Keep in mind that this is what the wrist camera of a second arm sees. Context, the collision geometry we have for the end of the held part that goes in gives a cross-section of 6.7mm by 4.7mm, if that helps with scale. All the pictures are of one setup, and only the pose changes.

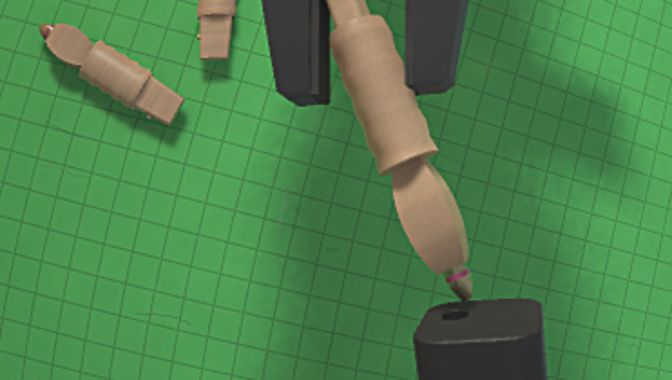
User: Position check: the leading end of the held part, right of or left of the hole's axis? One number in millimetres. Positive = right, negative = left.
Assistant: +3

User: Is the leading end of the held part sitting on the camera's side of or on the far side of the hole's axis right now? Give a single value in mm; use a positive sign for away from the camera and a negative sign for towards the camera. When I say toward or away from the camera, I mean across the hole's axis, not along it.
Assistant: +3

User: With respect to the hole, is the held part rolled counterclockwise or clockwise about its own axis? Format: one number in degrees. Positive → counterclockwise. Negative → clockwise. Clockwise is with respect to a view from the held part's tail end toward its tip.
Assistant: +2

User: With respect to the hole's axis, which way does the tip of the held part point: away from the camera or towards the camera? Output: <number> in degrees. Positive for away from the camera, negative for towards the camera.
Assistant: -9

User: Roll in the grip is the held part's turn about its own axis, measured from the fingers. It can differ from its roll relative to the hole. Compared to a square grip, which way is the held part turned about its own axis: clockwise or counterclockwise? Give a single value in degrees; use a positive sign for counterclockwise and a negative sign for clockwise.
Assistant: -1

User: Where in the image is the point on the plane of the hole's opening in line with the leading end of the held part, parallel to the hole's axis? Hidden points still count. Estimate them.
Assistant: (468, 309)

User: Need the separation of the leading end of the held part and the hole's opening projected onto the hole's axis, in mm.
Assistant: 2 mm

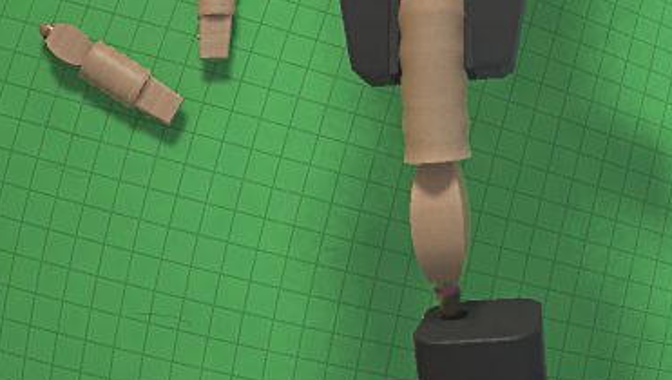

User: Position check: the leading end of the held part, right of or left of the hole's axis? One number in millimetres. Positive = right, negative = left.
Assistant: -1

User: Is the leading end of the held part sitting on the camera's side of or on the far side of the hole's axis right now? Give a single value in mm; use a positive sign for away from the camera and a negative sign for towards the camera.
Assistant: -2

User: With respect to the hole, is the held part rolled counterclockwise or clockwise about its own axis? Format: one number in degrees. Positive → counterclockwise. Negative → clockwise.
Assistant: +1

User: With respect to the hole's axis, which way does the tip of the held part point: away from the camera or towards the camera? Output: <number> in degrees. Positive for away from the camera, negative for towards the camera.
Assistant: 0

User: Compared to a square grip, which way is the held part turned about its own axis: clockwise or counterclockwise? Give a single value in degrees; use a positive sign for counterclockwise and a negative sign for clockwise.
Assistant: 0

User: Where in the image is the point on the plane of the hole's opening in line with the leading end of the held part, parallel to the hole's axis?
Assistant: (450, 318)

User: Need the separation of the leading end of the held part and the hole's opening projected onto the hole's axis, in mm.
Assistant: 1 mm

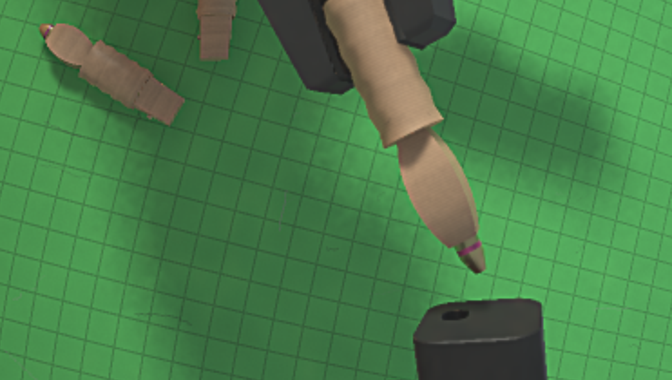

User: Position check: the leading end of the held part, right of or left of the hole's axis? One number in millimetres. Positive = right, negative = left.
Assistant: +6

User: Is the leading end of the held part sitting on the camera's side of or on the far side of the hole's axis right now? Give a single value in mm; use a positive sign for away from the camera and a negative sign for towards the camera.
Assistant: 0

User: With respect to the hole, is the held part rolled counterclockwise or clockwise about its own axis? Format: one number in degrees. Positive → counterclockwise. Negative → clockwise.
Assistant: +3

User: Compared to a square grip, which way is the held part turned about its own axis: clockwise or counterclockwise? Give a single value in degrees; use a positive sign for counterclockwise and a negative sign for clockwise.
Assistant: +17

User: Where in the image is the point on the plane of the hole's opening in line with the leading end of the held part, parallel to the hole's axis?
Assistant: (484, 312)

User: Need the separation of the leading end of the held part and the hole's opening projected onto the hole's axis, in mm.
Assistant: 8 mm

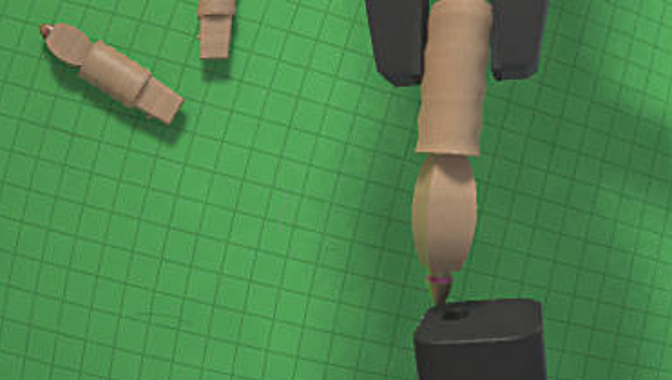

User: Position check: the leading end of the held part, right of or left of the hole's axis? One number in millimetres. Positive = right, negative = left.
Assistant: -3

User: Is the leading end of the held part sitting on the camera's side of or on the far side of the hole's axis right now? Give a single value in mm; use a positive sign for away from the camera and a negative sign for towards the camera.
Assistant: +3

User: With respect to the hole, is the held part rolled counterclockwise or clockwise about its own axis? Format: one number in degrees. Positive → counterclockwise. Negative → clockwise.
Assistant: +23

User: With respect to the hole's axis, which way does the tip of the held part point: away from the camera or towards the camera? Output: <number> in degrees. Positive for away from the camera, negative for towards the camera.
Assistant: -5

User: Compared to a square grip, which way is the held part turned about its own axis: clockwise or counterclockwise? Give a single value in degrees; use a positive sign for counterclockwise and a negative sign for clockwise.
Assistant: +23

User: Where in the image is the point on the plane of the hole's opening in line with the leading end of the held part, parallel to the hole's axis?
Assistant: (439, 312)

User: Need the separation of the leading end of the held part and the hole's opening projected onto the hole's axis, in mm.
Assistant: 2 mm
